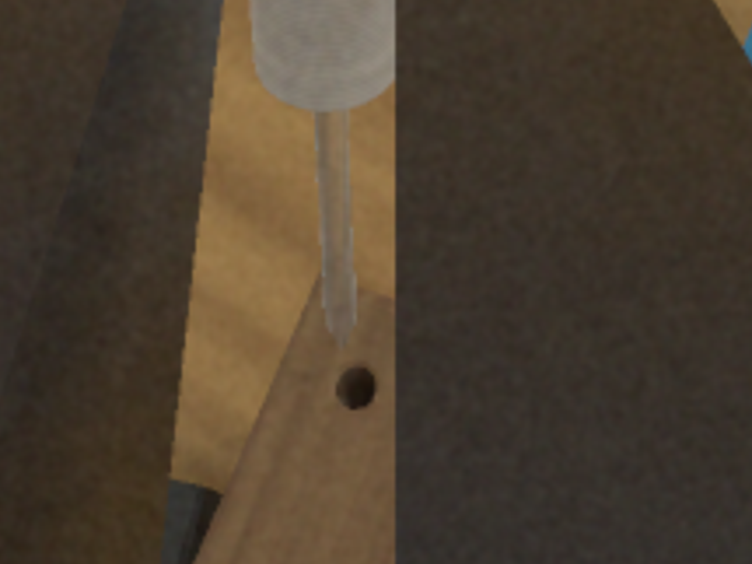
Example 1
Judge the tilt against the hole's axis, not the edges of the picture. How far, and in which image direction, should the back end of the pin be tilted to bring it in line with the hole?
16° to the left

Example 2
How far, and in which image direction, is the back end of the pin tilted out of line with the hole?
16° to the right

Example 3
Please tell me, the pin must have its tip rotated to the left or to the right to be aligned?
To the right.

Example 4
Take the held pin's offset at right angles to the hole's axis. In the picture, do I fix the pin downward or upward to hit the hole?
Fix it downward in the picture.

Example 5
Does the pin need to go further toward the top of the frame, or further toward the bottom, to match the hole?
Further toward the bottom

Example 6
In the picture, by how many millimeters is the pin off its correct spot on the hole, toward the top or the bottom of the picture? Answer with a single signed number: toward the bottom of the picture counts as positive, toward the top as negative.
-2.6 mm

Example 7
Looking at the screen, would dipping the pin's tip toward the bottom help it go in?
No

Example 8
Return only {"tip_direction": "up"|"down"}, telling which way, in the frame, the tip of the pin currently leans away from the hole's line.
{"tip_direction": "down"}

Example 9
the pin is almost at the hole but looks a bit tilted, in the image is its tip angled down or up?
its tip is angled down.
